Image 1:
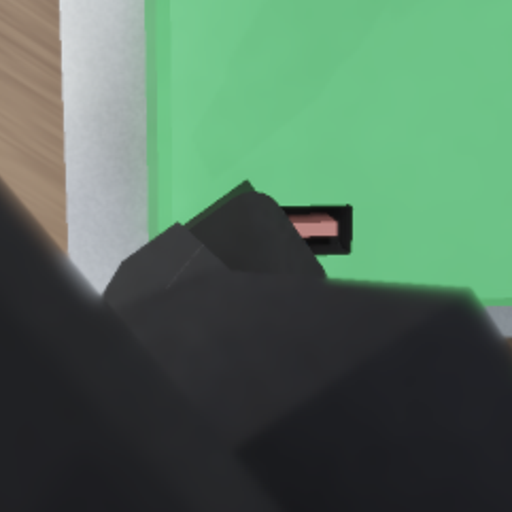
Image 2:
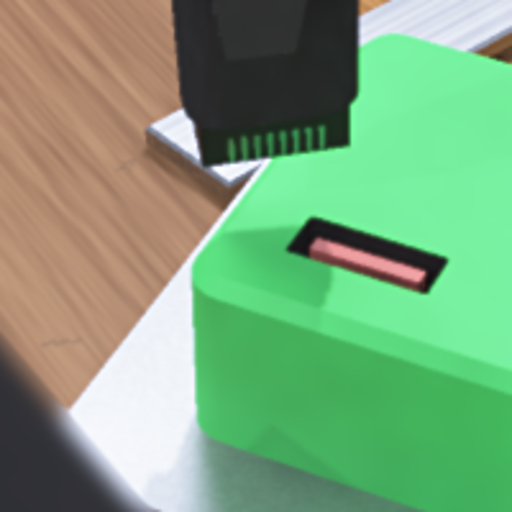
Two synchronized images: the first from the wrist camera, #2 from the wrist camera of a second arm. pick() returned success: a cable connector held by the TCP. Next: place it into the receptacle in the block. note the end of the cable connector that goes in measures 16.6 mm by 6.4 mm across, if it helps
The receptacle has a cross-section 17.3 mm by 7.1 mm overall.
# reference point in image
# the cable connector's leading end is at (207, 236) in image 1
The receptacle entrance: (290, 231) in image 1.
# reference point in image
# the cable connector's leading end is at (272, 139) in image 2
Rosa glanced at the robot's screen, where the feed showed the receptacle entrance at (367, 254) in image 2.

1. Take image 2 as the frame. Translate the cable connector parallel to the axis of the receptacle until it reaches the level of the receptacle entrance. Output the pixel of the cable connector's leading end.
(271, 211)
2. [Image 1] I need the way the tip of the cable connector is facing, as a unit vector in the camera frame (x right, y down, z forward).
[-0.10, -0.34, 0.94]
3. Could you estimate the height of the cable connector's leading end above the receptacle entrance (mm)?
10.1
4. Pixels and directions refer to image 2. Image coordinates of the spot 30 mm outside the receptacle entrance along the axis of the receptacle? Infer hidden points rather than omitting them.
(377, 26)
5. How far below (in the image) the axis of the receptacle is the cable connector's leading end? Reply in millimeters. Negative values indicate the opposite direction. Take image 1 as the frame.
-2.0
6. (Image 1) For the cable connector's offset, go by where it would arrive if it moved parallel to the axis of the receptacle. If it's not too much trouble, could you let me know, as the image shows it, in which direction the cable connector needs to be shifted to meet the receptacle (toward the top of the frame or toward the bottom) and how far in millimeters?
Toward the bottom of the frame, 2.0 mm
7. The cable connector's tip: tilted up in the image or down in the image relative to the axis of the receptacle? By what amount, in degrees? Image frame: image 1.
7 deg up
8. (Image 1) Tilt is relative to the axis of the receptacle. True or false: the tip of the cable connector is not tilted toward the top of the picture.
False
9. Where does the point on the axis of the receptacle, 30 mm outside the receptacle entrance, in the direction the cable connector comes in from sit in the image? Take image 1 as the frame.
(351, 294)
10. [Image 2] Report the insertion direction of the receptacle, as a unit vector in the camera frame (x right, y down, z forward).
[-0.06, 0.68, 0.73]
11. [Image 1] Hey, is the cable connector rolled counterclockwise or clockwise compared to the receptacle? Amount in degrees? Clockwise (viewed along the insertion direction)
36 deg counterclockwise
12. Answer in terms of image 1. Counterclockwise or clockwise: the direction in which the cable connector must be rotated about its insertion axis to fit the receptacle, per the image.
clockwise
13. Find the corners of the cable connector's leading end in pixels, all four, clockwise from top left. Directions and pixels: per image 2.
(192, 130), (339, 109), (351, 148), (202, 170)
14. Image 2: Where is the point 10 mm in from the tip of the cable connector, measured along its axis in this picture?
(268, 70)
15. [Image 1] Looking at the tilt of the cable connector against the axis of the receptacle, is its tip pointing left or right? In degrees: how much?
1 deg left
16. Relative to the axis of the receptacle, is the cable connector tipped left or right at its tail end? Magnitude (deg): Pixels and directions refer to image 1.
1 deg right
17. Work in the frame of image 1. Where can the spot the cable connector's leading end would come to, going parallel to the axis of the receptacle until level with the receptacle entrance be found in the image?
(197, 219)
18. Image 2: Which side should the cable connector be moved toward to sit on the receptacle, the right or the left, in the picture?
right
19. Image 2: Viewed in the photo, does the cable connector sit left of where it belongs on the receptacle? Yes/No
Yes
